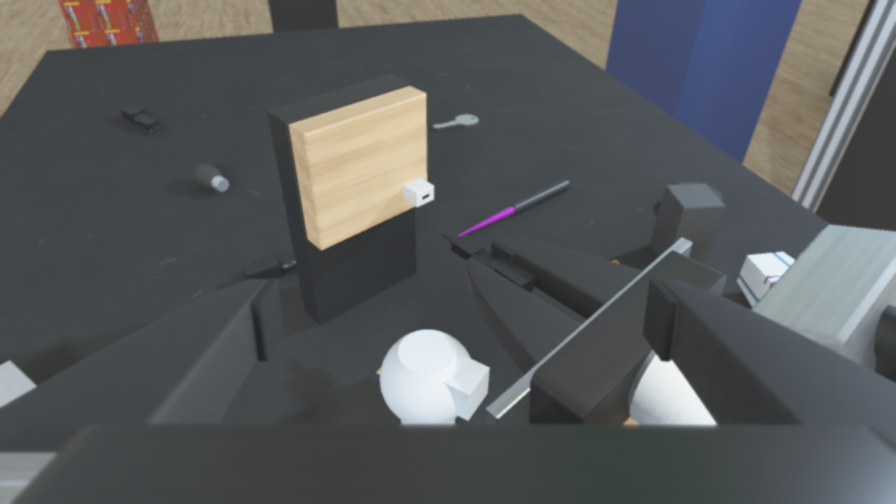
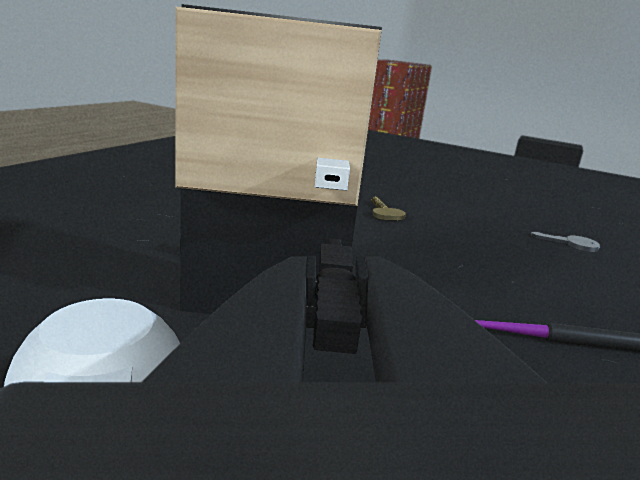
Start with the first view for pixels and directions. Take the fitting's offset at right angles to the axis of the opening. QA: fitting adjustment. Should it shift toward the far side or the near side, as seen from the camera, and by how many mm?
Near side, 15 mm
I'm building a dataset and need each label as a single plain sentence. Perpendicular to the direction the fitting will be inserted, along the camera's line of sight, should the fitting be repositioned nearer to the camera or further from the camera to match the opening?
It should be repositioned nearer to the camera.
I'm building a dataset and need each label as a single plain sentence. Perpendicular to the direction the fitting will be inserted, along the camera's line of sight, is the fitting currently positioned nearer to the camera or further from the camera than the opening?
It is positioned further from the camera.
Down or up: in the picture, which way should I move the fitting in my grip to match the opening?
up
